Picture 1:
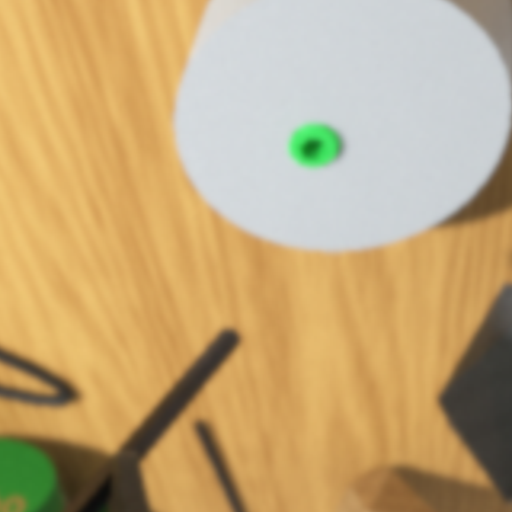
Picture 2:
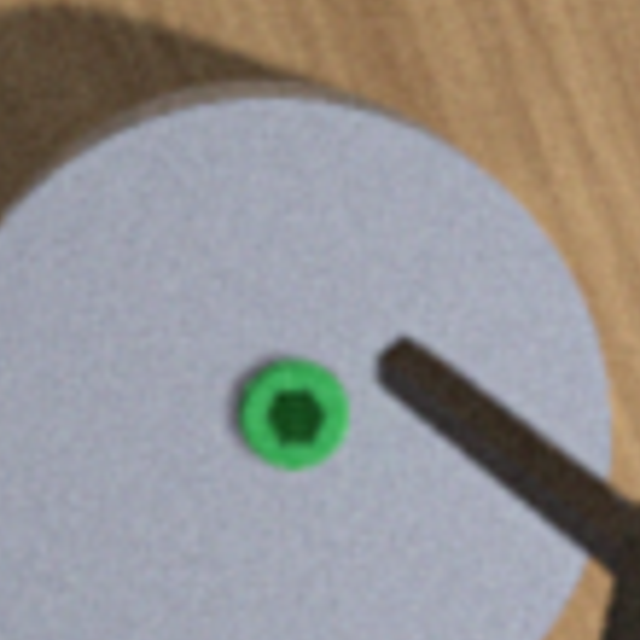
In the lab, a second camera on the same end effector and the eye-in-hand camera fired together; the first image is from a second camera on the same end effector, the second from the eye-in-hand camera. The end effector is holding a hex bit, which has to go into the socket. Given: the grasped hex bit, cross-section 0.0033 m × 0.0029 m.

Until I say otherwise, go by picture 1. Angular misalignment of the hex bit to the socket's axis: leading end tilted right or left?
Right

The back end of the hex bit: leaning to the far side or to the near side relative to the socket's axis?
Near side

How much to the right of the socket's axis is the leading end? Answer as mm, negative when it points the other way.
-5.0

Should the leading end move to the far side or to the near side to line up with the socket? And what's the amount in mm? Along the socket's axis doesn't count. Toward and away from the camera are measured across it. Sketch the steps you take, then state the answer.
Picture 1: leading end at x=231, y=336, socket at x=313, y=149
Picture 2: leading end at x=400, y=363, socket at x=294, y=417
Let g be the gap along the axis, d the offset away from picture 1's camera, and s the offset to the right in picture 1
s ≈ -5.0 mm
In picture 1 it looks 24.1 mm out along the axis: 0.63 g + 0.77 d + 0.02 s = 24.1
In picture 2 it looks -1.3 mm out along the axis: 0.21 g - 0.97 d - 0.1 s = -1.3
Solving: g = 28.6 mm, d = 8.0 mm
Final answer: Near side, 8.0 mm

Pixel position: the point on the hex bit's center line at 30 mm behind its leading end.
x=113, y=475

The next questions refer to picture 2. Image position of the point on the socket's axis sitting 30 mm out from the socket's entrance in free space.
x=324, y=539

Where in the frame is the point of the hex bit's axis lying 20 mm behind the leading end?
x=586, y=509

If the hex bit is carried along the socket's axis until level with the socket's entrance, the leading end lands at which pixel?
x=359, y=278

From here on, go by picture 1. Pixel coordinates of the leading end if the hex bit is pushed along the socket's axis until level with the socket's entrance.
x=267, y=189

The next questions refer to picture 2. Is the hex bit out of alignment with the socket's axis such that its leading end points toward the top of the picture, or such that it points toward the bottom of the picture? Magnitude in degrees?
Up, 10 degrees
